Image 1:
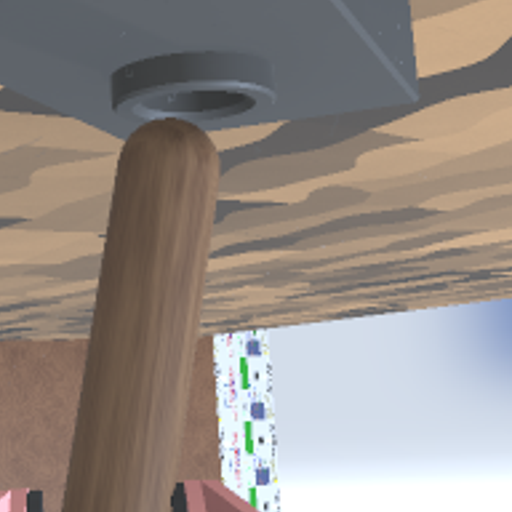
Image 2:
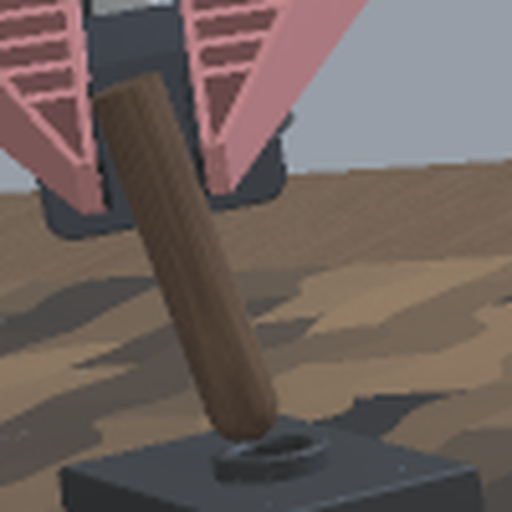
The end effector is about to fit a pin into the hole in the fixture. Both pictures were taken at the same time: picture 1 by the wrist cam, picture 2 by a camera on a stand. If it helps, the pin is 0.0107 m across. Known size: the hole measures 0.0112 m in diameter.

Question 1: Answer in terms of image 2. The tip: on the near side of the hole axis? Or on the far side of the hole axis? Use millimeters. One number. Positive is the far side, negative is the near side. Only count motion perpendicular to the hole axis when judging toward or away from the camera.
-0.1
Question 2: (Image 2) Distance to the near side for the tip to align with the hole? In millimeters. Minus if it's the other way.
-0.1
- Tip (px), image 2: (254,439)
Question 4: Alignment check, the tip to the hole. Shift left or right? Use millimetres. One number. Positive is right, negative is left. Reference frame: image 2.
1.9
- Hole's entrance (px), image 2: (269,446)
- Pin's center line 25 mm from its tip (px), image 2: (195,279)
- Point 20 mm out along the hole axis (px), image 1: (206,299)
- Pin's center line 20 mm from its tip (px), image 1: (147,311)
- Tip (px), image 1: (176,120)
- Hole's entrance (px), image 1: (194,106)
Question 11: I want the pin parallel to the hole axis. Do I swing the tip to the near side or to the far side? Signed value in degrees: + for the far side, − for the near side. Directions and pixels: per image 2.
0
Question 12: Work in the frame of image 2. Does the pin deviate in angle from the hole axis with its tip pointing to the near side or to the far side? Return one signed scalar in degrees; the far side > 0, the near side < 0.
0
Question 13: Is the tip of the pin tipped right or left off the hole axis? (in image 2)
Right
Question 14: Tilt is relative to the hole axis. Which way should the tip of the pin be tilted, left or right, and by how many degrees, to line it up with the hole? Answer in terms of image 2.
Left, 12 degrees
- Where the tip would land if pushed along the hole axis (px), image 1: (175,107)
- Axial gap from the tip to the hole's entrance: 1.3 mm
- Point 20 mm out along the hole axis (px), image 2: (250,311)
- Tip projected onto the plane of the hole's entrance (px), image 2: (256,448)
